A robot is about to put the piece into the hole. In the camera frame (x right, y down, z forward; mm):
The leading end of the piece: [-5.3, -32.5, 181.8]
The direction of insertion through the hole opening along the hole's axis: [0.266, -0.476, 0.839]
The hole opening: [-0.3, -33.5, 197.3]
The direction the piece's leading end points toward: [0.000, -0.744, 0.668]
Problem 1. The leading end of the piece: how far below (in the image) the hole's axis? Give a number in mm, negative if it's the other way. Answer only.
-7
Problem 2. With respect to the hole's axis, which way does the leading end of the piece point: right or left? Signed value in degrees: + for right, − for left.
-15
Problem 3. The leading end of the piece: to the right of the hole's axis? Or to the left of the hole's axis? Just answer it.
left
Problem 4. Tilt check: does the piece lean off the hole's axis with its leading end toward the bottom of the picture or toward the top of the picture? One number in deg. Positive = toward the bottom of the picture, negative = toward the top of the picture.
-18
